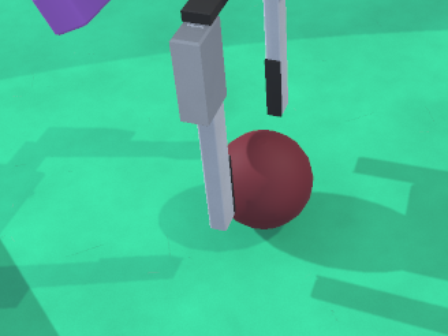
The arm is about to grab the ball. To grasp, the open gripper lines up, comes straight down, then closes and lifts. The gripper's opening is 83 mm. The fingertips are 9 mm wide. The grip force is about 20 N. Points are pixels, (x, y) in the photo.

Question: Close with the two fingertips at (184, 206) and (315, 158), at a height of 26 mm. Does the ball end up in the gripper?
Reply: Yes
